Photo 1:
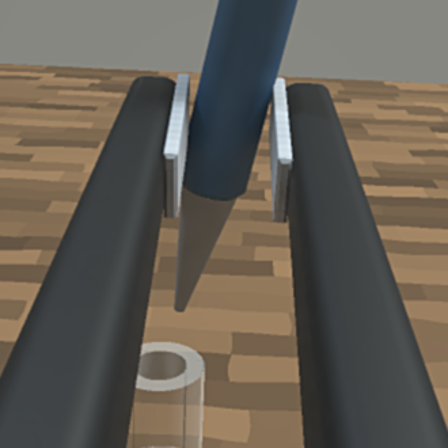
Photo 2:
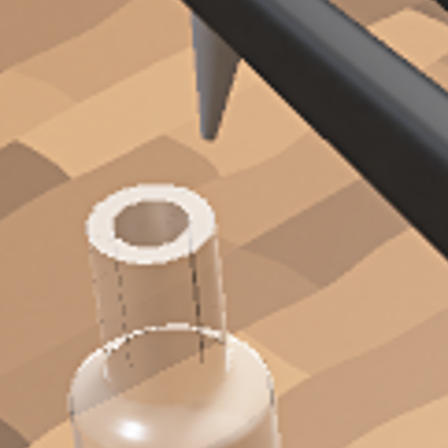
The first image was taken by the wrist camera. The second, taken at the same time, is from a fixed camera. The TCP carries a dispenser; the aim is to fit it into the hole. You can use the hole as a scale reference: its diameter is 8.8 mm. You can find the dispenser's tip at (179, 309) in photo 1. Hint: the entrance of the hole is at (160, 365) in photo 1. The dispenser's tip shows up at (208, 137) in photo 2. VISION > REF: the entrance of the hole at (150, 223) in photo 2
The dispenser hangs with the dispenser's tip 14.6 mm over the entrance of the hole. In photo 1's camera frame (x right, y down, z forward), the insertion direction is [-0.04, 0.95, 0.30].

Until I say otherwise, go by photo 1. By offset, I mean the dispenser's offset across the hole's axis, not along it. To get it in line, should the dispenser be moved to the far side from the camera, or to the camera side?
To the far side from the camera, 8.1 mm.
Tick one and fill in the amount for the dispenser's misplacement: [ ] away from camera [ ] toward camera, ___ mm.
Toward camera, 8.1 mm
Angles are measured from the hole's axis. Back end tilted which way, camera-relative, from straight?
Toward the camera.
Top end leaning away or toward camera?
toward
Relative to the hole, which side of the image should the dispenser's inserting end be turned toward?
Right
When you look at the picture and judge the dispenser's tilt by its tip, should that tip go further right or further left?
The tip should go further right.
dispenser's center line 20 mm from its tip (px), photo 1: (210, 187)
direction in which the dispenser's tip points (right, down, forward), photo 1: [-0.24, 0.92, 0.31]
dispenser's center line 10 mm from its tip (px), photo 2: (217, 58)
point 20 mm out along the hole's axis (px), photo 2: (134, 81)
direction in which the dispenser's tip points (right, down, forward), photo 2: [-0.03, 0.89, 0.46]
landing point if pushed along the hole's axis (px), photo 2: (219, 241)
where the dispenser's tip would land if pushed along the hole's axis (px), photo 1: (177, 394)
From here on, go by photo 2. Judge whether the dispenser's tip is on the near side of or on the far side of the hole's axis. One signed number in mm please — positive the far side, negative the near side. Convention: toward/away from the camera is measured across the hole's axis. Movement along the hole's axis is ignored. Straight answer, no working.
-4.4
